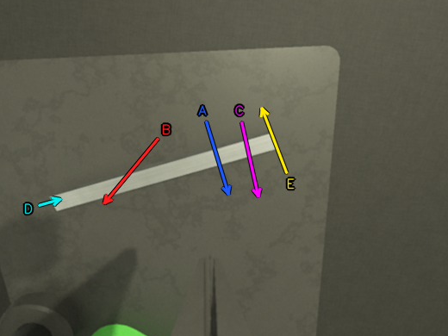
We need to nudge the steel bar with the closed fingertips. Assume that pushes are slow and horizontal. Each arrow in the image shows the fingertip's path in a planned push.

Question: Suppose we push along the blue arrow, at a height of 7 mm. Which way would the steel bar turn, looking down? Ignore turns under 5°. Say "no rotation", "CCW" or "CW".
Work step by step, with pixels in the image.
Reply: The push goes from (206, 121) to (228, 193).
In the image, it goes mostly down.
The center of mass is at (161, 171).
The push's line passes right of the center of mass.
Pushing down, right of the center of mass, turns it clockwise.
Answer: CW
